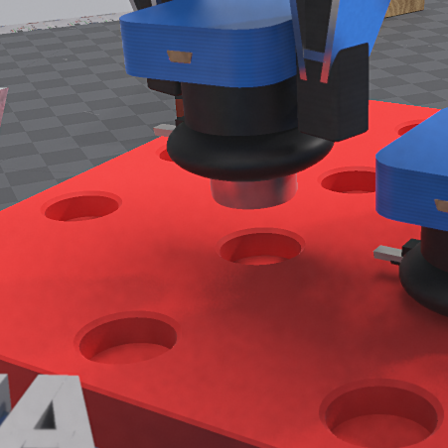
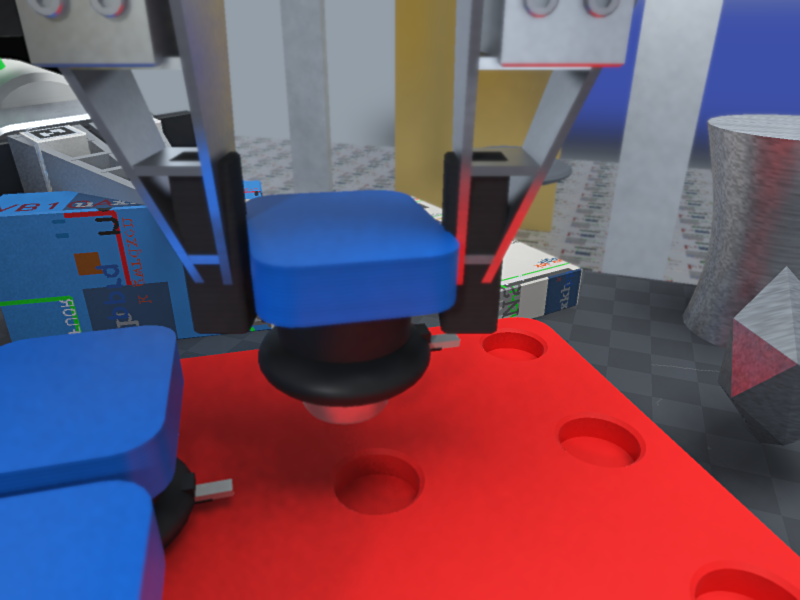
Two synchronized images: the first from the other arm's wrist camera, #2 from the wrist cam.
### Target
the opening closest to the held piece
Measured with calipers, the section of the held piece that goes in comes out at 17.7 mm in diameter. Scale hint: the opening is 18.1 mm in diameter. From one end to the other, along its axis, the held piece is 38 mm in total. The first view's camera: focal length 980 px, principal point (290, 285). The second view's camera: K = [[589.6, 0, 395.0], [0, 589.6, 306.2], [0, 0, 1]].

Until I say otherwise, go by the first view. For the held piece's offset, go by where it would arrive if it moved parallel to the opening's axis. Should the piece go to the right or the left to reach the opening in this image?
The right

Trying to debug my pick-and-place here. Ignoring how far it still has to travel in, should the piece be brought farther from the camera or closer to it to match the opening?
Farther
